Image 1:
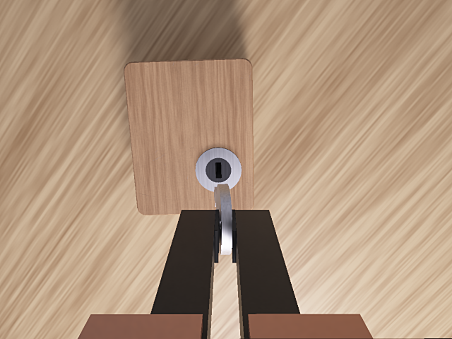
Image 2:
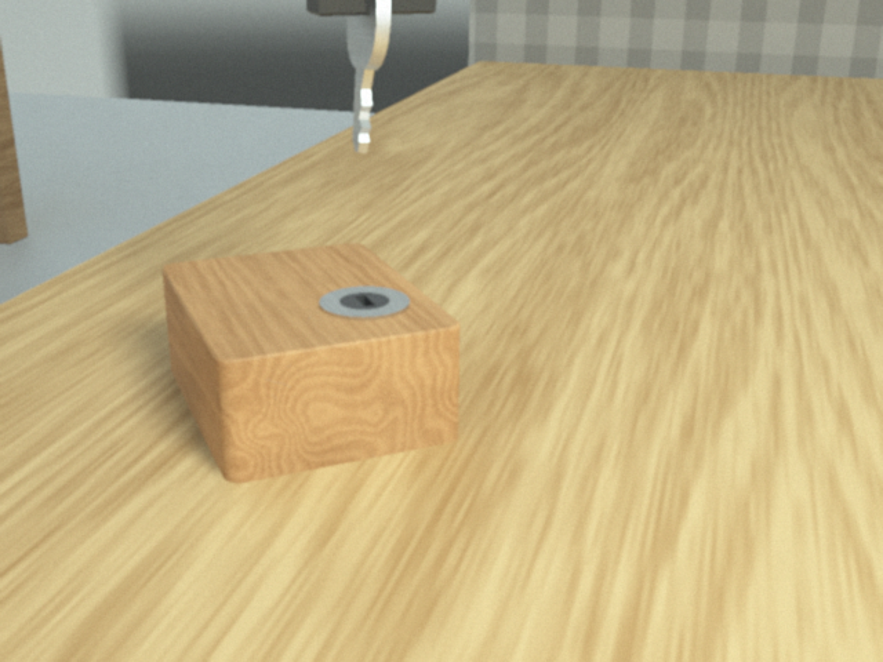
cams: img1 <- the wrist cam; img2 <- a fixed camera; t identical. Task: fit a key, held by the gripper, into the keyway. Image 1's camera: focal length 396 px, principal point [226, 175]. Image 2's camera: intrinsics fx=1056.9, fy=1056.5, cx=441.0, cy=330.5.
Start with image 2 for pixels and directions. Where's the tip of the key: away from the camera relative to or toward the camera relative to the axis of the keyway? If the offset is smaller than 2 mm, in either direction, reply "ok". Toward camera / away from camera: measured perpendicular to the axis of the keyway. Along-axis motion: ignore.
ok
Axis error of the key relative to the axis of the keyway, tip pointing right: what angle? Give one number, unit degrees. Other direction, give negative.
-4.1
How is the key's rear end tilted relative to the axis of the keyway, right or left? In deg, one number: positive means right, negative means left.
4.1
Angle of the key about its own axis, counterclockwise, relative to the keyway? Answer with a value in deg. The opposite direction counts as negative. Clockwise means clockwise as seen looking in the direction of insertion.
-1.8
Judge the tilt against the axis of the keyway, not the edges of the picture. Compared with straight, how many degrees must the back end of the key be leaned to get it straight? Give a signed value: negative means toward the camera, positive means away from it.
-4.7°
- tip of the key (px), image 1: [216, 193]
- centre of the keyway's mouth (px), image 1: [218, 170]
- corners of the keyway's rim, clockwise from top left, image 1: [215, 162], [221, 162], [221, 178], [215, 178]
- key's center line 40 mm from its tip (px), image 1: [225, 224]
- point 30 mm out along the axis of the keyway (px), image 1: [217, 187]
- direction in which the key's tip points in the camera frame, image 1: [-0.10, -0.22, 0.97]
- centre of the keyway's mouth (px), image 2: [364, 300]
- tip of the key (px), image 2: [360, 152]
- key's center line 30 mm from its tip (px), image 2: [367, 36]
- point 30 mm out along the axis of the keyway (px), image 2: [362, 197]
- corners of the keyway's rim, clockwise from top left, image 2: [353, 296], [364, 295], [375, 305], [364, 306]
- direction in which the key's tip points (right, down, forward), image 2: [-0.07, 0.96, 0.28]
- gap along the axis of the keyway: 42.2 mm
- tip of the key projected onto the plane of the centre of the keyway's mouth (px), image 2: [363, 300]
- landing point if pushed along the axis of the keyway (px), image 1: [218, 169]
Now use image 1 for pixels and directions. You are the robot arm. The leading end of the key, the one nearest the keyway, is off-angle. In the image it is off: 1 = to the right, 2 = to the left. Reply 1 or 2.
2
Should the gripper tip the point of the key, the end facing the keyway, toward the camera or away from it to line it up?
Toward the camera
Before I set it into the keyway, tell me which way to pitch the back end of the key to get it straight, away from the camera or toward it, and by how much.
Away from the camera by 3.5°
